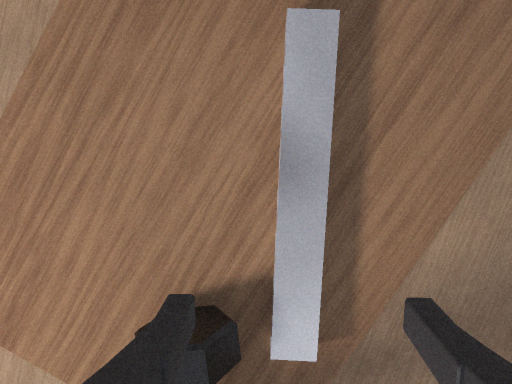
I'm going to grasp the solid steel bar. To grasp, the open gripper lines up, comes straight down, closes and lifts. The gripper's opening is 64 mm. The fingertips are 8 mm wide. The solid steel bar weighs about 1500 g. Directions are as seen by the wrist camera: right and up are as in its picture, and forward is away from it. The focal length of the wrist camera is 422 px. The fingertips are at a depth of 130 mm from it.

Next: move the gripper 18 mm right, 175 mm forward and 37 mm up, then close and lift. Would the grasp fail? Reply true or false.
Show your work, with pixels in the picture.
Open fingertips: [255, 192] and [344, 193]
Their height above the table: 7 mm
Way in: clear.
The fingers overlap it by 17 mm from their tips.
Width at the pads: 33 mm
Once gripped, the pads press on it head-on.
Weight: about 1500 g
Center of mass: [301, 193], 1 mm horizontally from the middle of where it's gripped
The pads can hold that.
Answer: false
